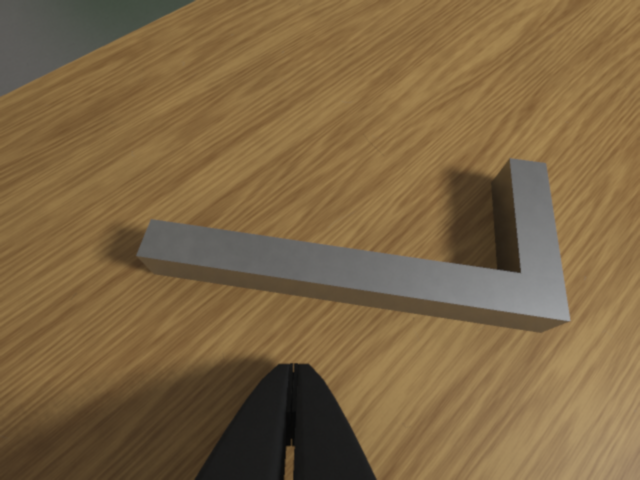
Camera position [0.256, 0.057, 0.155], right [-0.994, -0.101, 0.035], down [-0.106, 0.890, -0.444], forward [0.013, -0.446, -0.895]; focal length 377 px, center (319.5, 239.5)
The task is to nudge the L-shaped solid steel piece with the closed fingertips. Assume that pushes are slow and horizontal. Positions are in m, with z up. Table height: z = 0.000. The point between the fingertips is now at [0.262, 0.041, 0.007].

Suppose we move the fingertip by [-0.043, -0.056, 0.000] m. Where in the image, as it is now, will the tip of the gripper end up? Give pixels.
[408, 254]

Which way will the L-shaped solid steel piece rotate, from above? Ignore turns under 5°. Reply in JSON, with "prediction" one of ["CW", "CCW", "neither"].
{"prediction": "neither"}
